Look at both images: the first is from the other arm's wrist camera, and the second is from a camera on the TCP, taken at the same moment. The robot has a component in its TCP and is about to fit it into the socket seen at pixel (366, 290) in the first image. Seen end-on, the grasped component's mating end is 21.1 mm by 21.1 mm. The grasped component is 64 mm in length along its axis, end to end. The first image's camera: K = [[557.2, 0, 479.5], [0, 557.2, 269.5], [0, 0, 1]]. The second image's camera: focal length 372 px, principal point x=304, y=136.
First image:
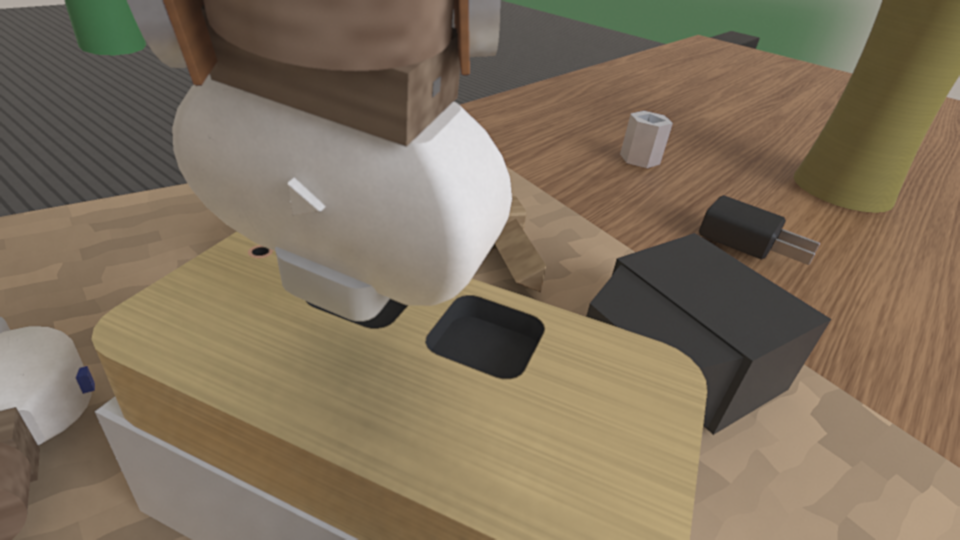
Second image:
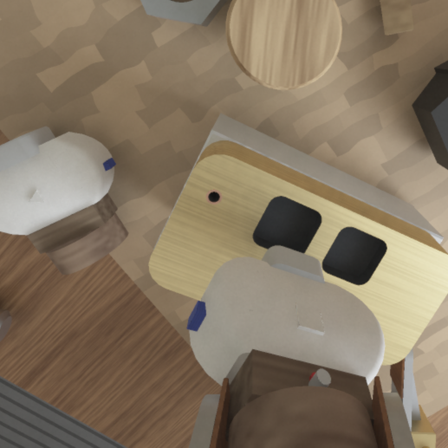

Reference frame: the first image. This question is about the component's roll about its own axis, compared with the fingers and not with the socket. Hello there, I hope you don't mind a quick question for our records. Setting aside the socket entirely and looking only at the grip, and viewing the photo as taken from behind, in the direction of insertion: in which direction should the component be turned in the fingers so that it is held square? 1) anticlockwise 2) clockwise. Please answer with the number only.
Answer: 1

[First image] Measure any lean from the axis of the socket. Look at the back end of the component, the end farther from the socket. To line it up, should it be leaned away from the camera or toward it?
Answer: Away

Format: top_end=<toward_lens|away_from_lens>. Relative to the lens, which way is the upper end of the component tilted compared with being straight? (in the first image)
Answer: top_end=toward_lens

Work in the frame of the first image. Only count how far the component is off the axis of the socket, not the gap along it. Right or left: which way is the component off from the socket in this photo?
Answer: It's off to the left.

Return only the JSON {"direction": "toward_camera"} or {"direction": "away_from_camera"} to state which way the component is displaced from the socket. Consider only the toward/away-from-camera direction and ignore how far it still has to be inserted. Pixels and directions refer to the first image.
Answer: {"direction": "toward_camera"}

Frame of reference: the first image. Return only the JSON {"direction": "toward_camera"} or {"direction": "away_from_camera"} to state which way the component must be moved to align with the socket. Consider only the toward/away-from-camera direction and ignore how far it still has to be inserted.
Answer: {"direction": "away_from_camera"}

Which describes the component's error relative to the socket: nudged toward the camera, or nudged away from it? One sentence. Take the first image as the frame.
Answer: It's nudged toward the camera.
